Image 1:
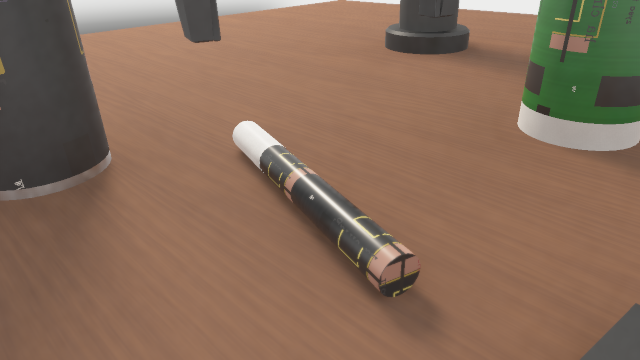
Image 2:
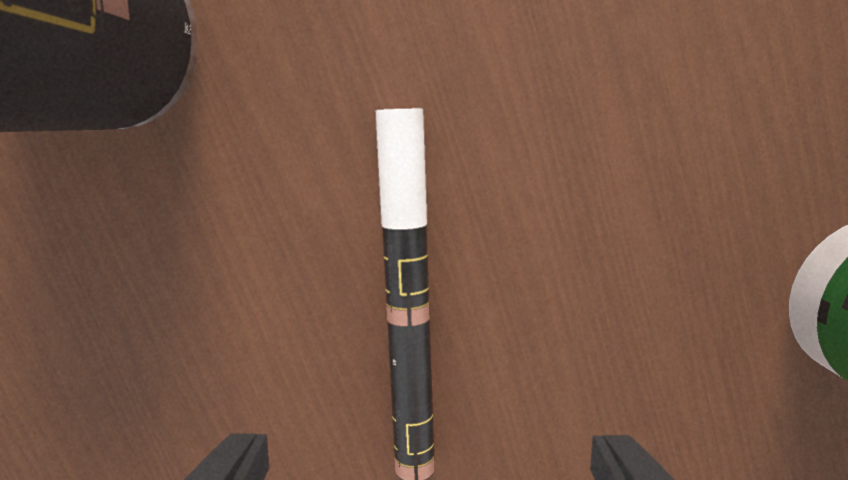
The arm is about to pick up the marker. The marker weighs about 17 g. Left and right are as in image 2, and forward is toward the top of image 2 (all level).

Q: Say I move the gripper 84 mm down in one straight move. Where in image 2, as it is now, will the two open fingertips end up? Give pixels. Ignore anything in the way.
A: (330, 324) and (528, 324)

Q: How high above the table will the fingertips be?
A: -8 mm

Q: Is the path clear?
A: No
